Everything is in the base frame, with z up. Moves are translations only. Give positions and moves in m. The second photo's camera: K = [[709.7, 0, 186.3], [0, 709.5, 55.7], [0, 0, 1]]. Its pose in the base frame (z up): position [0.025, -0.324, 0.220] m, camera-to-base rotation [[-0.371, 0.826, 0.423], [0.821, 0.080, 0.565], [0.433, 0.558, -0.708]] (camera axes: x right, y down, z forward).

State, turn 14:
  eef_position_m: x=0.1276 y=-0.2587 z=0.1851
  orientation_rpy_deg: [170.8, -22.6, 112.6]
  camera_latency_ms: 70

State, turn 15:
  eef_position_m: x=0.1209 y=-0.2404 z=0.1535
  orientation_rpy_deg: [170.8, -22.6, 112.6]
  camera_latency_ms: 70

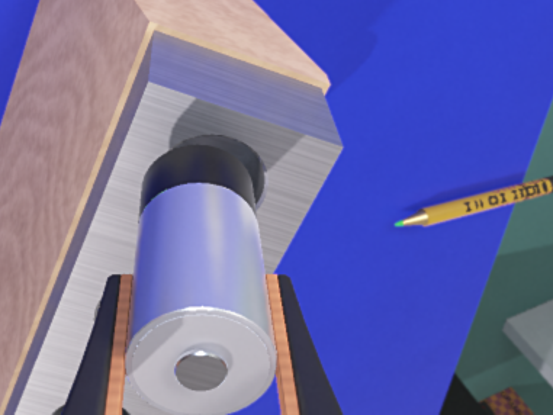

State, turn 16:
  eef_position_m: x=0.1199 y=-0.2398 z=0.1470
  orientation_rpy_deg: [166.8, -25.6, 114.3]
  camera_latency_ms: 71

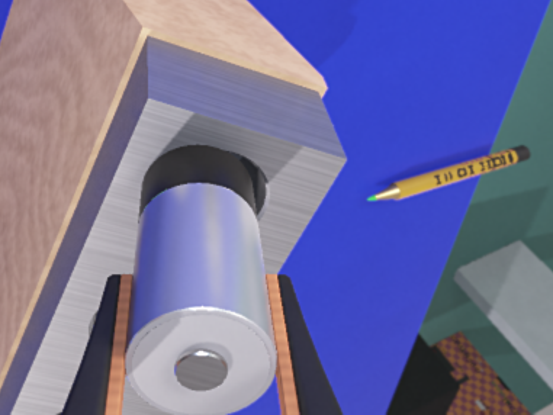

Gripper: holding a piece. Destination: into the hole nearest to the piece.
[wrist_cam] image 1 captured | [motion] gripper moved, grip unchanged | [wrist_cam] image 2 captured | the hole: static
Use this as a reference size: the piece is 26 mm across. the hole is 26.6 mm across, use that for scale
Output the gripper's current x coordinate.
0.1199

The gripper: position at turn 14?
x=0.1276 y=-0.2587 z=0.1851

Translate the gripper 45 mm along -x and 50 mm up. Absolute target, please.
x=0.0749 y=-0.2398 z=0.1970

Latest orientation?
[166.8, -25.6, 114.3]
